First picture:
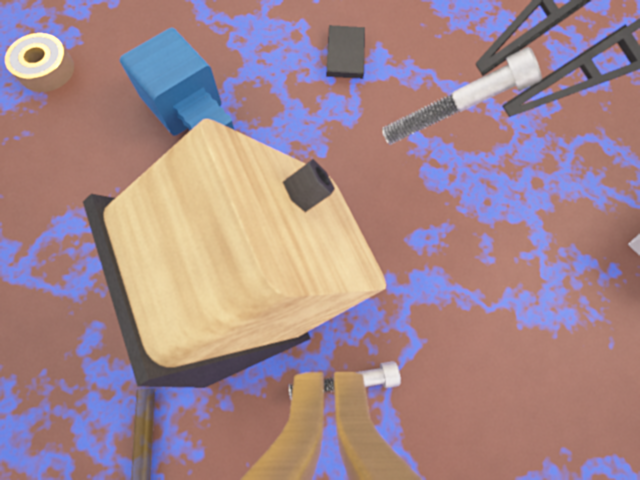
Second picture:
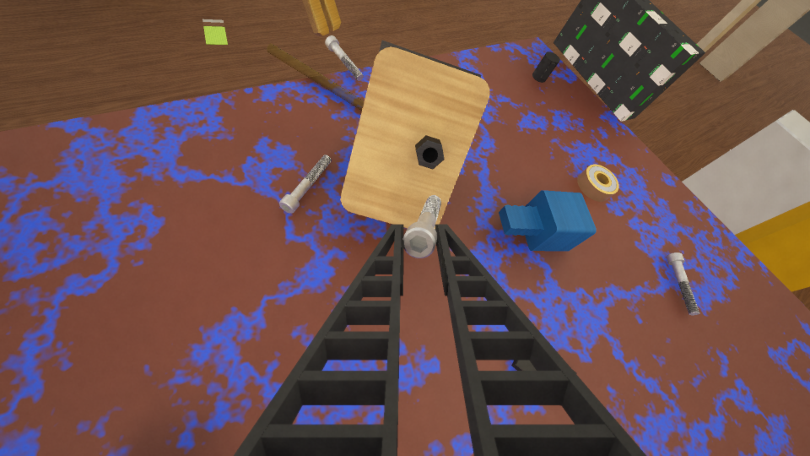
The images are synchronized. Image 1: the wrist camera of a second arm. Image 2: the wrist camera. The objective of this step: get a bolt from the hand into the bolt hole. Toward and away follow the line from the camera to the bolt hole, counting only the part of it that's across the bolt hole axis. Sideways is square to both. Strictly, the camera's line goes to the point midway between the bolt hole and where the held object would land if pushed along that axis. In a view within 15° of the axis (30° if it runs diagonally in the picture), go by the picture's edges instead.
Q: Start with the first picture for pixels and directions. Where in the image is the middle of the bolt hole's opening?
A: (322, 176)
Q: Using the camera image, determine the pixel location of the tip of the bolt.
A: (386, 136)
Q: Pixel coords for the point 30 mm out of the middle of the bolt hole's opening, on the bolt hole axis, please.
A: (387, 129)
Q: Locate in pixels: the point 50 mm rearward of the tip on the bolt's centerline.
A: (515, 73)
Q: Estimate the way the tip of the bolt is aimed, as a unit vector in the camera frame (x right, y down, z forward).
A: [-0.82, 0.32, 0.47]
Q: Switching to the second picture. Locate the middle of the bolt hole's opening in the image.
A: (430, 155)
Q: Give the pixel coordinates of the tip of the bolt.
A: (433, 202)
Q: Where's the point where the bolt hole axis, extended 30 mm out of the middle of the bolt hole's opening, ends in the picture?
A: (434, 171)
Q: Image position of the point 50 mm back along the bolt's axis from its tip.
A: (421, 237)
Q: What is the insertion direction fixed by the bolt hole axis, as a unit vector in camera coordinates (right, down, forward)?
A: [0.00, -0.44, 0.90]
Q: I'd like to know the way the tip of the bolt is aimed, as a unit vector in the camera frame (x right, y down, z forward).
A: [0.18, -0.34, 0.92]
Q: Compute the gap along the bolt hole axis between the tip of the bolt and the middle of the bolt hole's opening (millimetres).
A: 26 mm
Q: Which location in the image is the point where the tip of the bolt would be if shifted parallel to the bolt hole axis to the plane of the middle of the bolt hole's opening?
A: (430, 185)
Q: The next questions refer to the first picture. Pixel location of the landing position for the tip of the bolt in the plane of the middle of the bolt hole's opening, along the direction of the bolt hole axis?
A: (335, 172)
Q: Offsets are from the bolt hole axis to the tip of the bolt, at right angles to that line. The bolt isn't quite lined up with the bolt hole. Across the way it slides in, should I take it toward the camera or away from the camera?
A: toward
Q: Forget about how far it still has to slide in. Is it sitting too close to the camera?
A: No
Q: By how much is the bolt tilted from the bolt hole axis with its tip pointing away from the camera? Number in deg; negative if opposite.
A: 8
